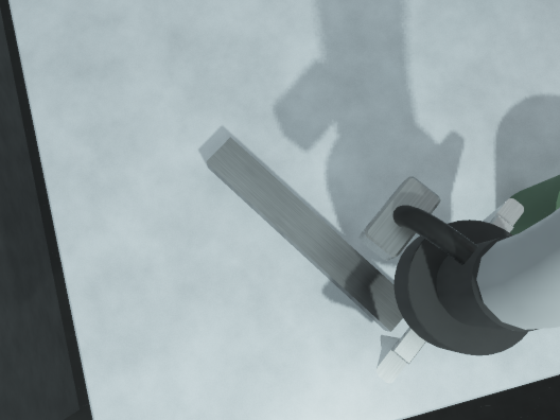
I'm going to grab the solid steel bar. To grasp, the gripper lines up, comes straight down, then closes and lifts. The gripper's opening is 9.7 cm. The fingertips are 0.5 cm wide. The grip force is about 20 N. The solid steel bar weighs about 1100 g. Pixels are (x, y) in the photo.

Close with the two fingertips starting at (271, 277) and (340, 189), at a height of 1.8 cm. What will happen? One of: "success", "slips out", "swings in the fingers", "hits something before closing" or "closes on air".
success
